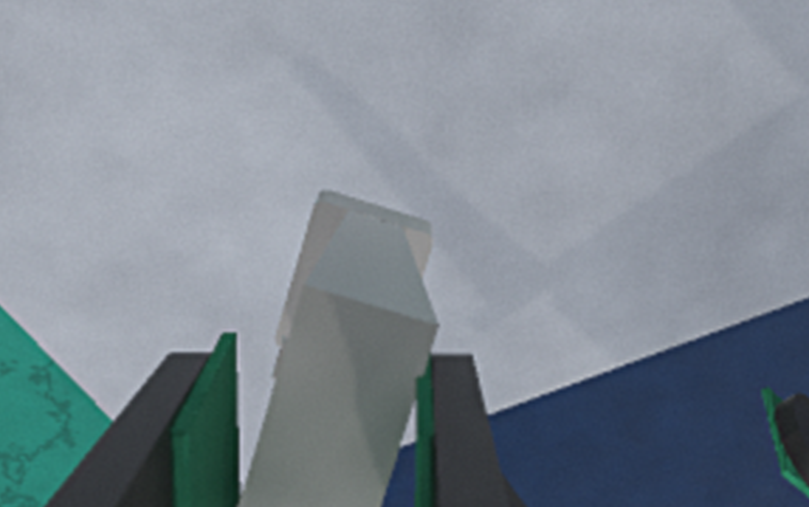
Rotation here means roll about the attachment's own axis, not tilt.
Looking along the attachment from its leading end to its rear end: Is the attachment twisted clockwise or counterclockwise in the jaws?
counterclockwise
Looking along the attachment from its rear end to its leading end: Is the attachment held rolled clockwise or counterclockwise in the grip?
clockwise
